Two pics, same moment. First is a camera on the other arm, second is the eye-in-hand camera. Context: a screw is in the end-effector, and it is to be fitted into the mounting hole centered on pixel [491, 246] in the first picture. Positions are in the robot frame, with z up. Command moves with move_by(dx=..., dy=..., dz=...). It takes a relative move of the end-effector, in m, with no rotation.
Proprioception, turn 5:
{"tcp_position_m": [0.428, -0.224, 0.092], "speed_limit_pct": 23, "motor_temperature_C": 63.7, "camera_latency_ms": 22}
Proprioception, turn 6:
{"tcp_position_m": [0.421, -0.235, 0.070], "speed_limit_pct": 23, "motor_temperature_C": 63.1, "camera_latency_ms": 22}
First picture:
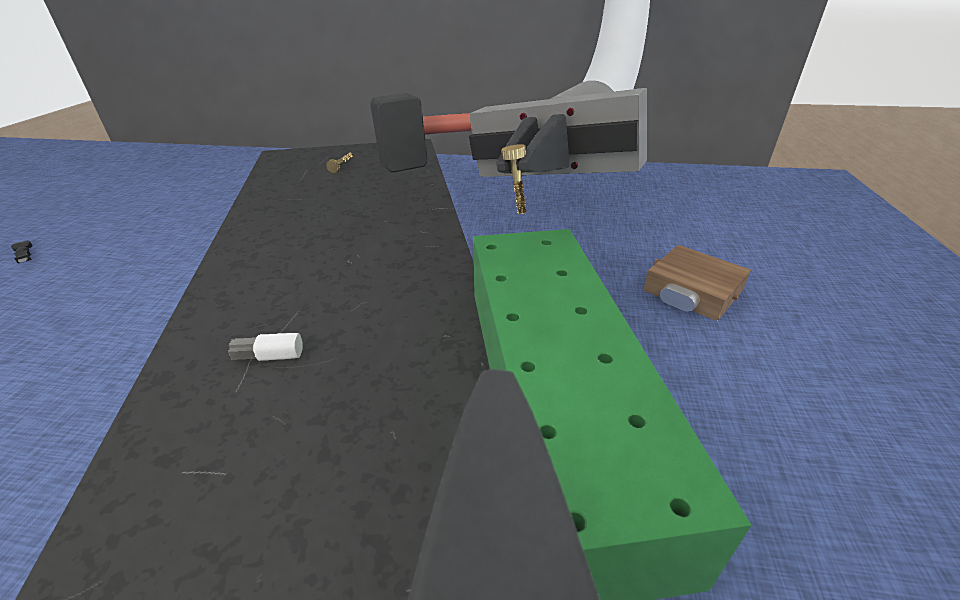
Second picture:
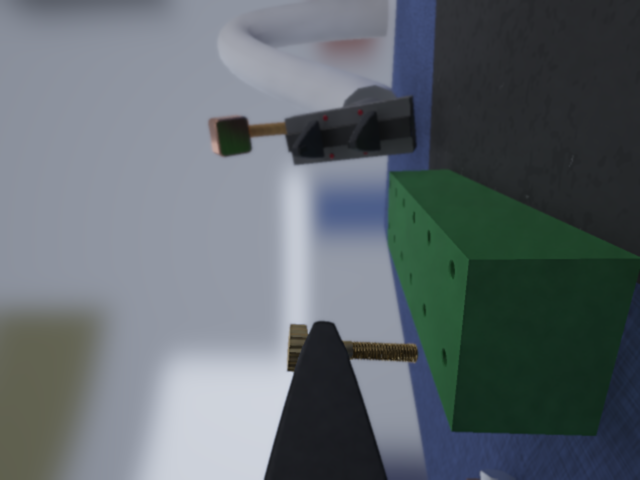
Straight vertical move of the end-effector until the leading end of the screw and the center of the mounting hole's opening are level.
move_by(dx=0.000, dy=0.000, dz=-0.014)

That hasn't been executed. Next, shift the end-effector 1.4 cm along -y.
move_by(dx=0.000, dy=-0.014, dz=0.000)
